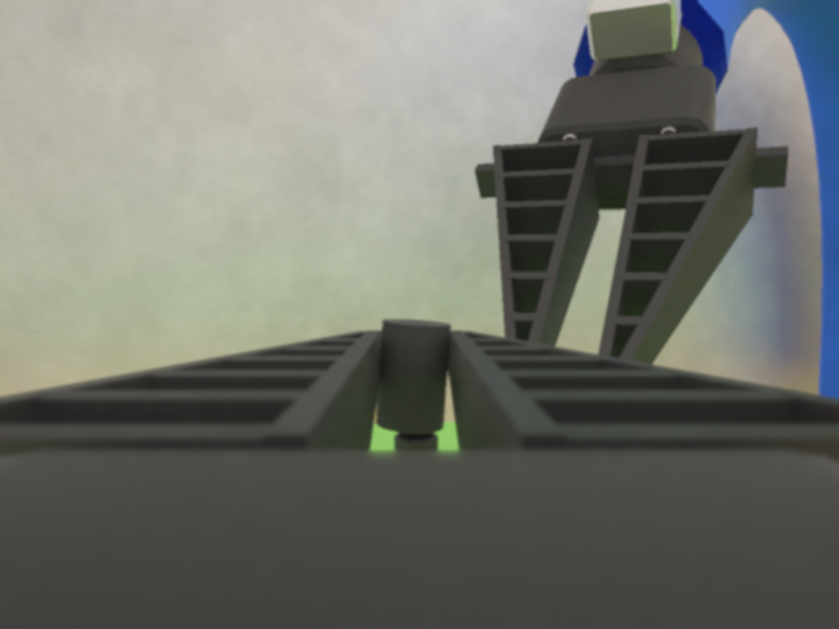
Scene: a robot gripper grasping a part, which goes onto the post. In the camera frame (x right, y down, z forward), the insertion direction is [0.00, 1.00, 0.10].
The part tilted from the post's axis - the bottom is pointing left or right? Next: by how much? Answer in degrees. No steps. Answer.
Left, 4 degrees
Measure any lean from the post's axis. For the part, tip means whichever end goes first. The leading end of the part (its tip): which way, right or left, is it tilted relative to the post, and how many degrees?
Left, 4°
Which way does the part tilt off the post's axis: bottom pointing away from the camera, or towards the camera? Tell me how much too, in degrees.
Towards, 1 degree
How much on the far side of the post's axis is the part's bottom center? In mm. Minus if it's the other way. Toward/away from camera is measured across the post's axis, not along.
-3
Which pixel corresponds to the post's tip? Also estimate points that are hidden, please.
(416, 435)
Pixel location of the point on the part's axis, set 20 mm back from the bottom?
(415, 337)
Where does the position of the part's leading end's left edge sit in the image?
(375, 423)
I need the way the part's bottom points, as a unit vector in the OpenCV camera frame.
[-0.07, 0.99, 0.08]
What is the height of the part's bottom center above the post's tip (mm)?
3 mm
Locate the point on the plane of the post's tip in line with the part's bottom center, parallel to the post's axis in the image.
(409, 438)
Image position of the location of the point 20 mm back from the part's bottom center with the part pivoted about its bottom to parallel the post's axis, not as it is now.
(409, 337)
